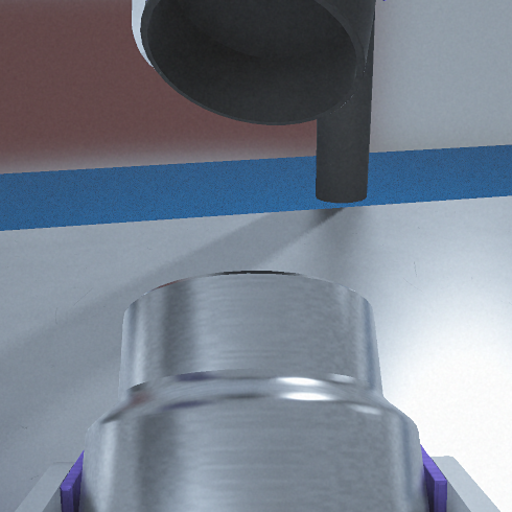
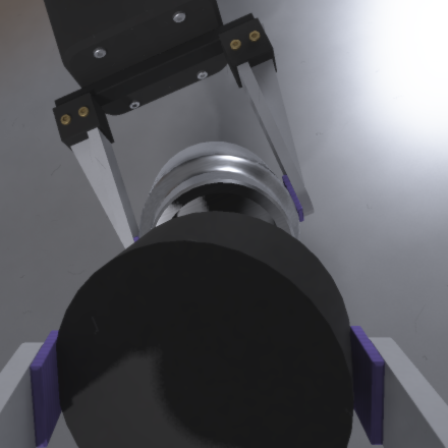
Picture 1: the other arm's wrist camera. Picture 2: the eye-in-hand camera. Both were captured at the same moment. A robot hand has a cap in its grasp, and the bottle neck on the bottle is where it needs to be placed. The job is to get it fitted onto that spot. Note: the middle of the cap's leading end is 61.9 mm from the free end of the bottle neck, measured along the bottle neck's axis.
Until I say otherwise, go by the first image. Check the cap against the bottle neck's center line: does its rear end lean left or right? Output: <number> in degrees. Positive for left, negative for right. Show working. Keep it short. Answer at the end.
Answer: Leading end at [250, 60]
10 mm back along its center line: [258, 25]
If it were straight, that would be at [249, 28]
The difference has a component of 9.3 px right
At about 4.29 px/mm, that's 9.3 / 4.29 = 2.2 mm
Its rear end leans asin(2.2 / 10) = 13° that way, so its leading end points left
=> -13

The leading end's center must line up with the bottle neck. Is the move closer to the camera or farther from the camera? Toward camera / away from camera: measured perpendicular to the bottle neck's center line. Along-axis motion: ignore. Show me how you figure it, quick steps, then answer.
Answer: The first image: leading end at [250, 60], bottle neck at [248, 320]
The second image: leading end at [221, 332], bottle neck at [221, 252]
Let g be the gap along the axis, d the offset away from the first image's camera, and s the offset to the right in the first image
s ≈ 2.0 mm
In the first image it looks 58.9 mm out along the axis: 0.94 g - 0.34 d = 58.9
In the second image it looks 16.2 mm out along the axis: 0.29 g + 0.93 d + 0.24 s = 16.2
Solving: g = 61.8 mm, d = -2.4 mm
=> farther

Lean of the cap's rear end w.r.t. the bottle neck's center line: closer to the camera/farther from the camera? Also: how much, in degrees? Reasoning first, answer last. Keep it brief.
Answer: Leading end at [250, 60]
10 mm back along its center line: [258, 25]
If it were straight, that would be at [249, 28]
The difference has a component of 3.3 px closer to the camera
At about 3.41 px/mm, that's 3.3 / 3.41 = 1.0 mm
Its rear end leans asin(1.0 / 10) = 6° that way, so its leading end points farther from the camera
=> closer, 6°
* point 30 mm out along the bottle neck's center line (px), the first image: [244, 185]
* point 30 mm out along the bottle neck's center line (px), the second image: [226, 286]
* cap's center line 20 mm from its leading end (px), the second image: [198, 379]
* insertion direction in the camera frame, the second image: [0.04, -0.15, 0.99]
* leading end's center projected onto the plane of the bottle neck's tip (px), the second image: [213, 248]
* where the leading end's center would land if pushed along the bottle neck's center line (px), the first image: [258, 315]
